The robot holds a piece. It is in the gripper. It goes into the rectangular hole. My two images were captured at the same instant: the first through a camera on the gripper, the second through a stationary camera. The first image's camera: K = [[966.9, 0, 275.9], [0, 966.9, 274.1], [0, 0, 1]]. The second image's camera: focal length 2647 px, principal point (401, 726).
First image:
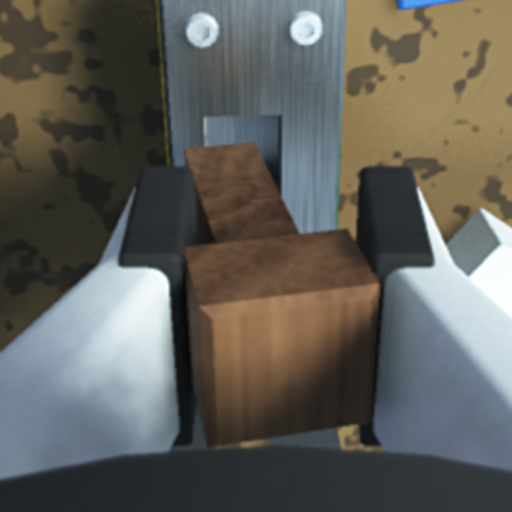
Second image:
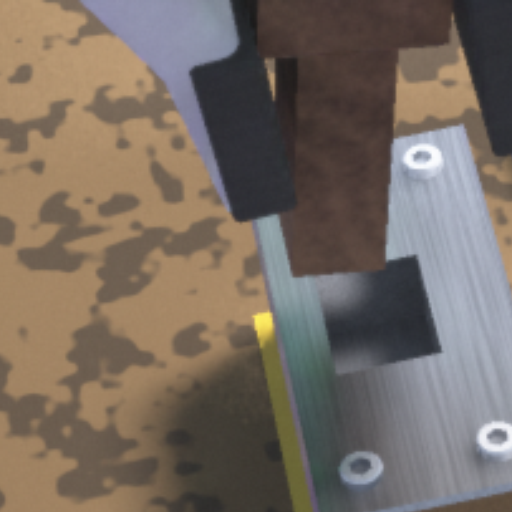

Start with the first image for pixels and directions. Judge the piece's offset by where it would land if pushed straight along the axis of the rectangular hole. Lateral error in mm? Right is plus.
-3 mm

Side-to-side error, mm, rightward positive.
-3 mm

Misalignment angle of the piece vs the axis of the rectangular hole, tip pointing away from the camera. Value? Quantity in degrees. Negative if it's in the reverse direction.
2

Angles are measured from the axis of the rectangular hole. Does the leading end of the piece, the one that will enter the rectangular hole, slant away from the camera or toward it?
away

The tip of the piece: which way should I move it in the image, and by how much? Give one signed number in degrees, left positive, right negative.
-10°

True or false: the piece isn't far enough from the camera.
True
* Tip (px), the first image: (220, 188)
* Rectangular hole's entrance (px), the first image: (244, 161)
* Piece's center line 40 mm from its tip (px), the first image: (290, 367)
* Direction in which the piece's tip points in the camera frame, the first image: [-0.22, -0.52, 0.83]
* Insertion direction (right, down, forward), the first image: [-0.05, -0.56, 0.83]
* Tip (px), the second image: (328, 231)
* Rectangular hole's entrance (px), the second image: (377, 313)
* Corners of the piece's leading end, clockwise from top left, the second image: (273, 193), (363, 185), (384, 269), (292, 277)
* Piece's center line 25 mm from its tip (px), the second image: (336, 27)
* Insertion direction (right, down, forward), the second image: [0.11, 0.56, 0.82]
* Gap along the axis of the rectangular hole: 11 mm
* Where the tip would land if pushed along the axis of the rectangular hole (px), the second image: (342, 307)
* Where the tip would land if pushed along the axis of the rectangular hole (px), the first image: (220, 150)
